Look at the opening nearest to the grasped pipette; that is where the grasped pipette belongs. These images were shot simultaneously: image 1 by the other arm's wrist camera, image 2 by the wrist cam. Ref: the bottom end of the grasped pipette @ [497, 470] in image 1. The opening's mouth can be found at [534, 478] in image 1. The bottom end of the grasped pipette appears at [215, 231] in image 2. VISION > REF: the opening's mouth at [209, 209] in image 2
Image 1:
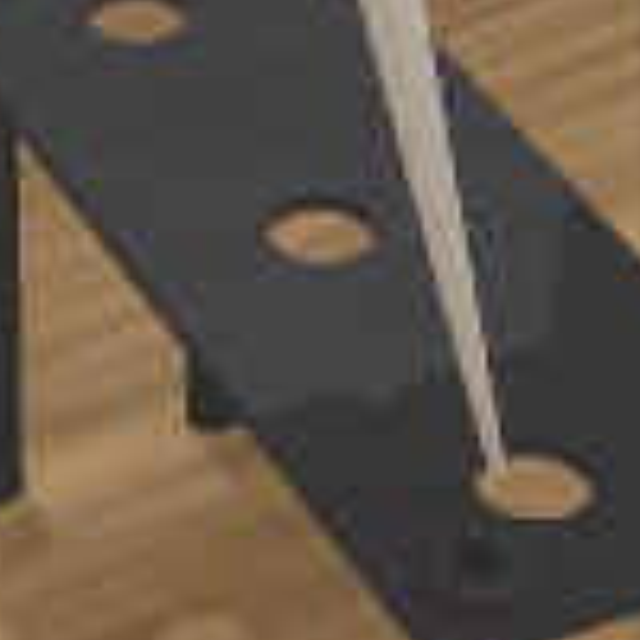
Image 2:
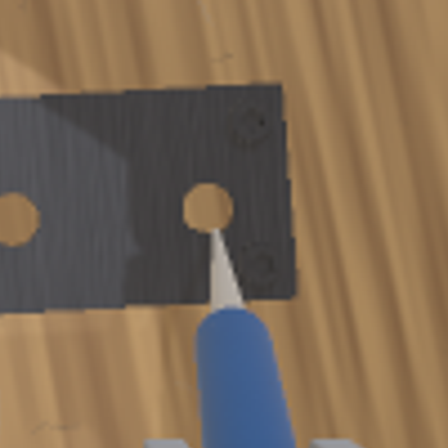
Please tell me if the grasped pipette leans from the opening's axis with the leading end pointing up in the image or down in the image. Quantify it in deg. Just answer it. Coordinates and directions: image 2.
10° up
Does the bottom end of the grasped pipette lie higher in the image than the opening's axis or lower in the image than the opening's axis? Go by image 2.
Lower
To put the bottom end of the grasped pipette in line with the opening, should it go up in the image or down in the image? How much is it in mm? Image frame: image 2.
3.1 mm up
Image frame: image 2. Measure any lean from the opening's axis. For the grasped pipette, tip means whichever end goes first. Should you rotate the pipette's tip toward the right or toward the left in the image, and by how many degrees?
Toward the left, 12°
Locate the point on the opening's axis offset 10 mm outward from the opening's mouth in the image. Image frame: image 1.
[547, 362]
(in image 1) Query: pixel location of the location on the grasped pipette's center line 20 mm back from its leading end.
[440, 215]
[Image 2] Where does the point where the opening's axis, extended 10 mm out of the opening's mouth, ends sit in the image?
[225, 212]
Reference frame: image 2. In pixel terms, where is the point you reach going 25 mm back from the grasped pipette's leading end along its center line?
[222, 275]
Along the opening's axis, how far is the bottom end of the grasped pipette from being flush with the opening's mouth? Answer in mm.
2.1 mm
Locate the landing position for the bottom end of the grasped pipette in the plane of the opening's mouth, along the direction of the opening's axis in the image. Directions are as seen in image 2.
[212, 230]
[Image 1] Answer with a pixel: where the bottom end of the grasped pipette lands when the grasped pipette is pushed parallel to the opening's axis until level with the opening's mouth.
[495, 494]
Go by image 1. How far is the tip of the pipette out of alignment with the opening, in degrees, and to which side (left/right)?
15 degrees, right
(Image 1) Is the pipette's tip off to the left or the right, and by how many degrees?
The right, 15°
